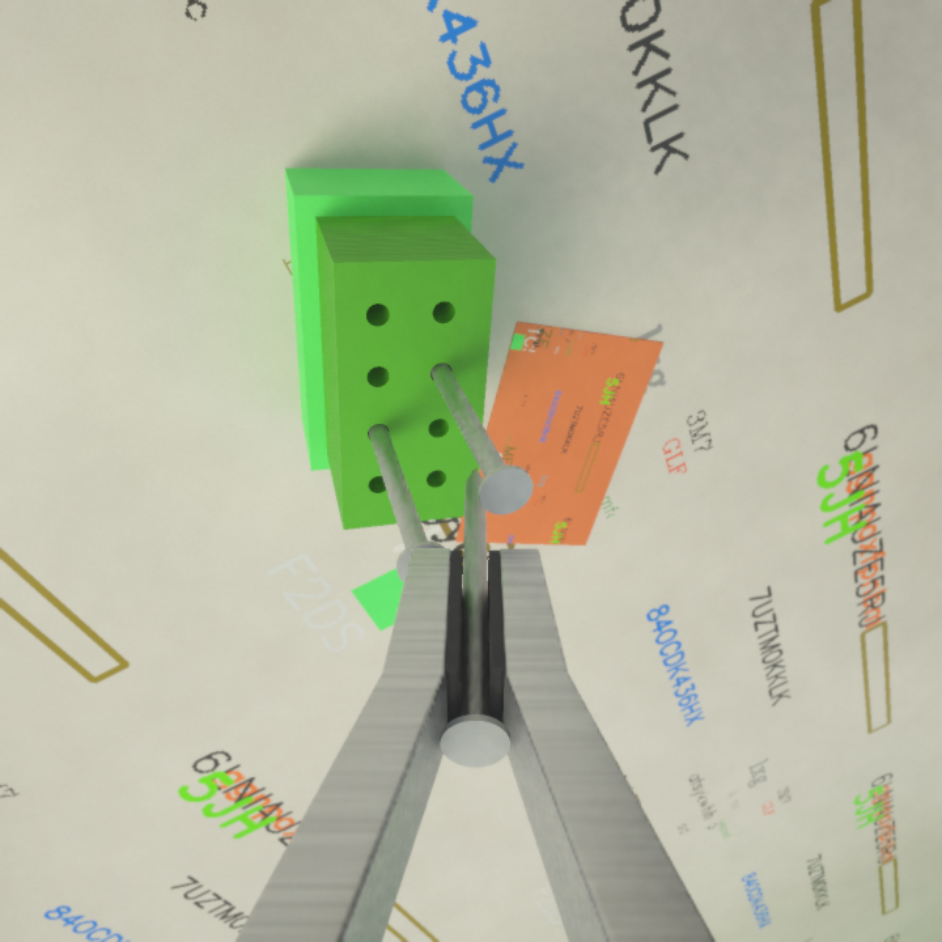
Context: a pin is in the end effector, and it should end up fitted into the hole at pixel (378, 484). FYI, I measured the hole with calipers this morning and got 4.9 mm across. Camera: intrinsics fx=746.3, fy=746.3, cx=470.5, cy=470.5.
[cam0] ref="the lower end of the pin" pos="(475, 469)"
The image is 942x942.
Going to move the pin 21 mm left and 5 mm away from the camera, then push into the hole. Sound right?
No. Swing the pin's rear end 14° right and 7° away from the camera, pivoting on its leading end. Then make that move, and guide it straight in.

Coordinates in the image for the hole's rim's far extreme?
(382, 492)

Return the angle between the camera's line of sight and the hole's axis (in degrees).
35

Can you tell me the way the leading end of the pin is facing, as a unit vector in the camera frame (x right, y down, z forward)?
[0.00, -0.52, 0.86]

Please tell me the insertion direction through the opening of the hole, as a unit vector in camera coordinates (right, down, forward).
[-0.27, -0.53, 0.80]

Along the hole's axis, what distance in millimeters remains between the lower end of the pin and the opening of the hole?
15 mm

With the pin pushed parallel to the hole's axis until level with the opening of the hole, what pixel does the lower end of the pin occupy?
(457, 434)
